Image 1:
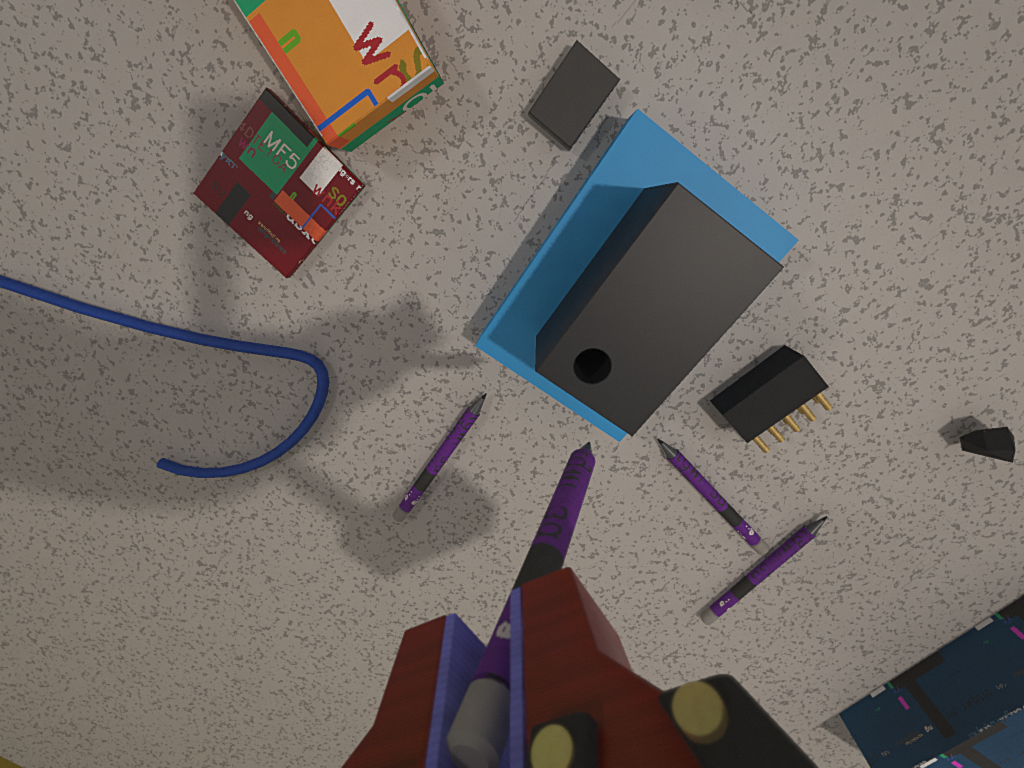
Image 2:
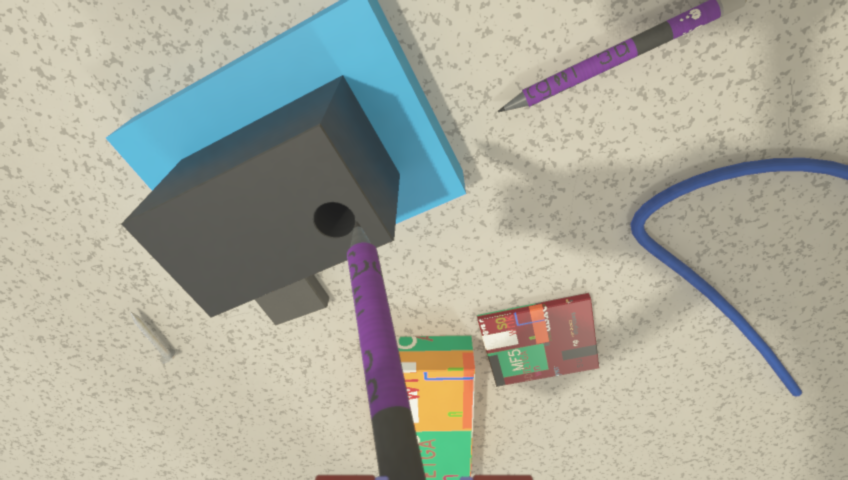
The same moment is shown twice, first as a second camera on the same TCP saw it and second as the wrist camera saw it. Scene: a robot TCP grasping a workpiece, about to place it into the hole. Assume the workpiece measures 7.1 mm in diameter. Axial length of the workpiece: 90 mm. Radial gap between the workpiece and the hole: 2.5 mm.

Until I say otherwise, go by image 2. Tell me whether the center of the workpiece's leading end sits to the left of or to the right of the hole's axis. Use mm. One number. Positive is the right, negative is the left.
5.8
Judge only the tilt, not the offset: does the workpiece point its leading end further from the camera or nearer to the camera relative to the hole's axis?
nearer
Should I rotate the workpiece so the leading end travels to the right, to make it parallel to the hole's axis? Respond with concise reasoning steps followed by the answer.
Leading end at x=356, y=222
50 mm back along its center line: x=389, y=404
If it were straight, that would be at x=323, y=382
The difference has a component of 71.7 px to the right
At about 5.94 px/mm, that's 71.7 / 5.94 = 12.1 mm
Its rear end leans asin(12.1 / 50) = 14° that way, so its leading end points to the left
Answer: yes
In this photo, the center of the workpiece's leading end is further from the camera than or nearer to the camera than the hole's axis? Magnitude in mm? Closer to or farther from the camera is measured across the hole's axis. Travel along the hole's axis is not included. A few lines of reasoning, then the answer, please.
Image 2: leading end at x=356, y=222, hole at x=334, y=220
Image 1: leading end at x=589, y=442, hole at x=592, y=366
Let g be the gap along the axis, d the offset away from image 2's camera, and s the offset to the right in image 2
s ≈ 5.8 mm
In image 2 it looks -1.0 mm out along the axis: 0.54 g + 0.84 d - 0.03 s = -1.0
In image 1 it looks 21.0 mm out along the axis: 0.34 g - 0.93 d - 0.12 s = 21.0
Solving: g = 22.2 mm, d = -15.2 mm
Answer: 15.2 mm nearer
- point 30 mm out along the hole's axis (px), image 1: x=604, y=402
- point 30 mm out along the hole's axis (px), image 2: x=316, y=284
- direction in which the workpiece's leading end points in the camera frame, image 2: [-0.21, -0.65, 0.73]
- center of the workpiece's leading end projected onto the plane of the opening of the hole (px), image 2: x=365, y=180
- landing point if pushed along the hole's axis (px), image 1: x=582, y=411
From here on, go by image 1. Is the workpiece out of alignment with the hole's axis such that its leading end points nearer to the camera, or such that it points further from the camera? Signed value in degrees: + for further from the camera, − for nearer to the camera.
6
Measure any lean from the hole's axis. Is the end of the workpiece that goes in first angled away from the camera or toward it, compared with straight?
away
